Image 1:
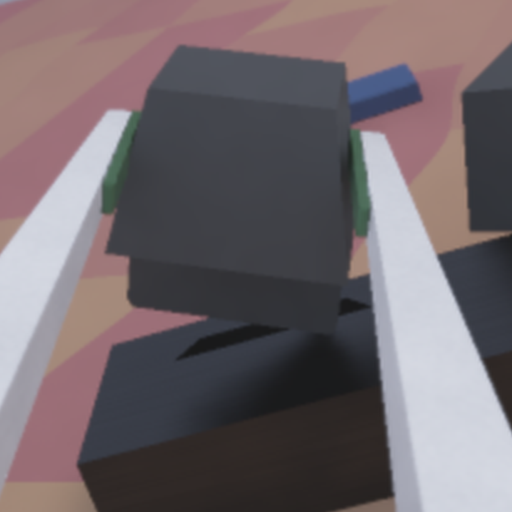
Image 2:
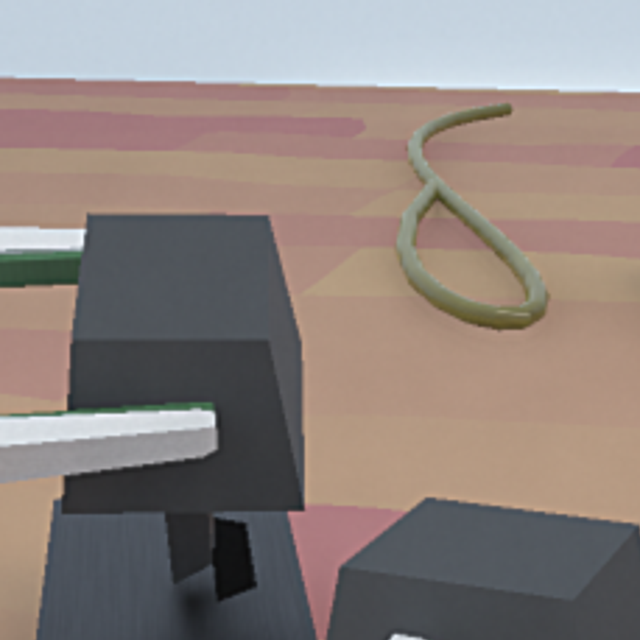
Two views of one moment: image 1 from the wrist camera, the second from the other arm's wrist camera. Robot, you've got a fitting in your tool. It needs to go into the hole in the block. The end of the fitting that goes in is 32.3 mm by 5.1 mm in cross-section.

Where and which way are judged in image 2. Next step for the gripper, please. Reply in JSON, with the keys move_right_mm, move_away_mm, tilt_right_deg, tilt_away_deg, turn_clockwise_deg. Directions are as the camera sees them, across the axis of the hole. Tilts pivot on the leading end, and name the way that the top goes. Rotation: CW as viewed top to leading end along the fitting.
{"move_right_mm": 4.2, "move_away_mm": -4.3, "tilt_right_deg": 0, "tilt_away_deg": 23, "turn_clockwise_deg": -5}
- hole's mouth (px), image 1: (272, 326)
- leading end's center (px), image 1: (232, 313)
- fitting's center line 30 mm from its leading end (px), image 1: (247, 130)
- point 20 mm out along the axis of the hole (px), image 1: (231, 215)
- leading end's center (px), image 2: (196, 505)
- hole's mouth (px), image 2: (231, 555)
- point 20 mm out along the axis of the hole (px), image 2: (220, 415)
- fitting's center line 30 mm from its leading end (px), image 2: (180, 330)
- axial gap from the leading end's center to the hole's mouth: 6 mm
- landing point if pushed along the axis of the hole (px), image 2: (200, 546)
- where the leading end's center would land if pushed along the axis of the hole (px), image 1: (245, 346)
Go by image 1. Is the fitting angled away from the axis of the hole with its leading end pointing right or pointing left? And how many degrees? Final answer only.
left, 23°
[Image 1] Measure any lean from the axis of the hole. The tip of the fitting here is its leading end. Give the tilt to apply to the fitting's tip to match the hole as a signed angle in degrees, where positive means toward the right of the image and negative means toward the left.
+23°
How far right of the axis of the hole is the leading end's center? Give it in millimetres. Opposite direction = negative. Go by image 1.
-5
